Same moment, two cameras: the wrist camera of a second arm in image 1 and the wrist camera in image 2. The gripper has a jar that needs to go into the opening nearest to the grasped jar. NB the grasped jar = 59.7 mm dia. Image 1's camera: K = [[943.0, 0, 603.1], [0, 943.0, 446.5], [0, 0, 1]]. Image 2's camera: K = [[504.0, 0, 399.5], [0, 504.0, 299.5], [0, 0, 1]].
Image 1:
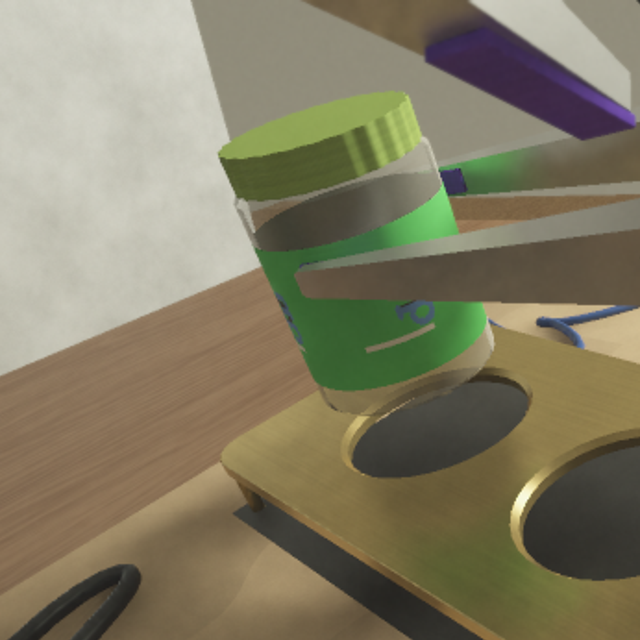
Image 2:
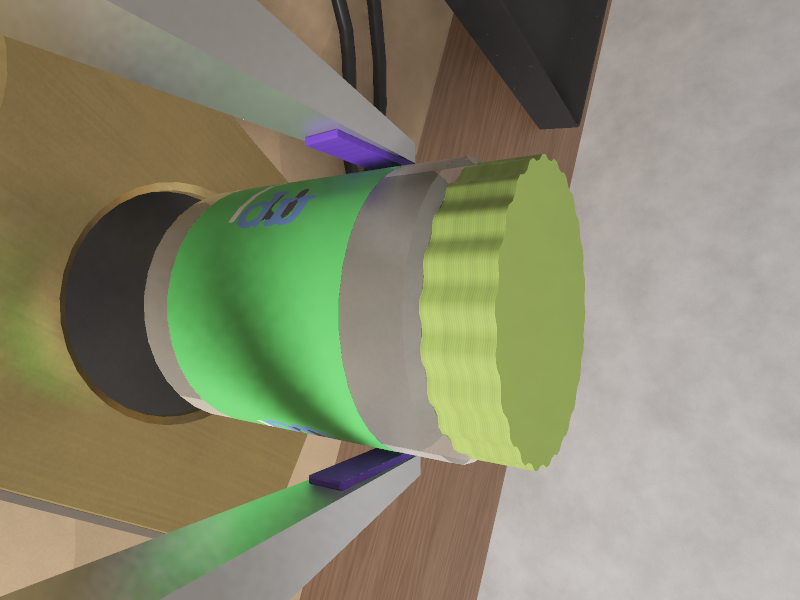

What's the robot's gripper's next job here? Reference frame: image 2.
Shift the jar 3 mm toward the viewer. Then slide it straight in.

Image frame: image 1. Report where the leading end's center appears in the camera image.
(410, 370)

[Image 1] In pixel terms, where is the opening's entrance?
(436, 418)

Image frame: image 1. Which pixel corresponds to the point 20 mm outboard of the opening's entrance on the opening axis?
(417, 368)

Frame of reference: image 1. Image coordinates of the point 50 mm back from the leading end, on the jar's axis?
(355, 230)

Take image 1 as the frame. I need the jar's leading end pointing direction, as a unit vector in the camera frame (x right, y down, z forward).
[0.23, 0.82, 0.53]

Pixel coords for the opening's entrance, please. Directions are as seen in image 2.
(191, 303)

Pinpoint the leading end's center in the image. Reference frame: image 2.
(244, 304)

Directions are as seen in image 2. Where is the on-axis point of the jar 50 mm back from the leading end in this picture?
(400, 308)

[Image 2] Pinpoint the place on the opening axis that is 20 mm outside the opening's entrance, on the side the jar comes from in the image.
(237, 304)

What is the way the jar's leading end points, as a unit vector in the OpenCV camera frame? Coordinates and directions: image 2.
[-0.85, -0.01, 0.53]

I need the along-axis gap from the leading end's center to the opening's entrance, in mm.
20 mm

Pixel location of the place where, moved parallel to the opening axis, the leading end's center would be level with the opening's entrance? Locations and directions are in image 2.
(199, 303)

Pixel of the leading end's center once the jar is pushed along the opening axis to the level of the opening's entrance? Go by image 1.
(429, 419)
